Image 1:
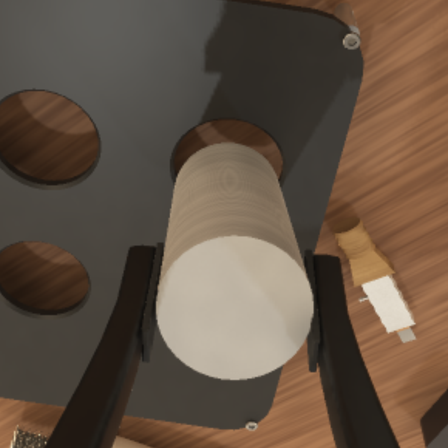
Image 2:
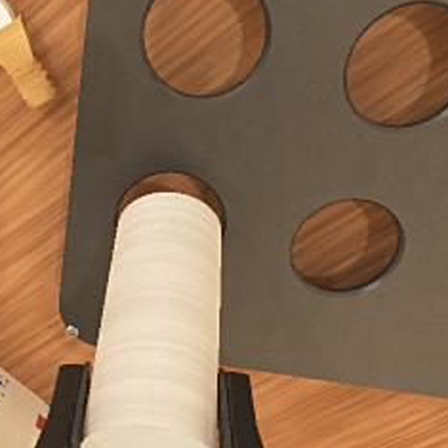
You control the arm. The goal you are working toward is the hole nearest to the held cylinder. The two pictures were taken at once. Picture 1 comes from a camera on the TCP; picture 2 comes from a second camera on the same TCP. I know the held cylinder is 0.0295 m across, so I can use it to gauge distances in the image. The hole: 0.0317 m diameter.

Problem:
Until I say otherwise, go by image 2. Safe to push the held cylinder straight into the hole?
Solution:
Not yet. Swing the held cylinder's tail end 3° right and 17° to the near side, pivoting on its leading end. Move the held cylinder 0.002 m to the far side. Then slide it straight in.
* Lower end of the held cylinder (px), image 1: (226, 194)
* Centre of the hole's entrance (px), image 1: (227, 169)
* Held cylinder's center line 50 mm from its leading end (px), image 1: (231, 265)
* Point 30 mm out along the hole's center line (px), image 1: (223, 232)
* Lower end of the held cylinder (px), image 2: (169, 231)
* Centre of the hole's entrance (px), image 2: (169, 223)
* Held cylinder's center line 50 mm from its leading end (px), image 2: (155, 378)
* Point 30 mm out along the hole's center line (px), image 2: (168, 275)
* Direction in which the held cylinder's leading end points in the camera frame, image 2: [0.11, -0.75, 0.66]
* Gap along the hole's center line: 0.010 m
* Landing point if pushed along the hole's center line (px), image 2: (169, 217)
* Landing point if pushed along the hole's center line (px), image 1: (228, 175)
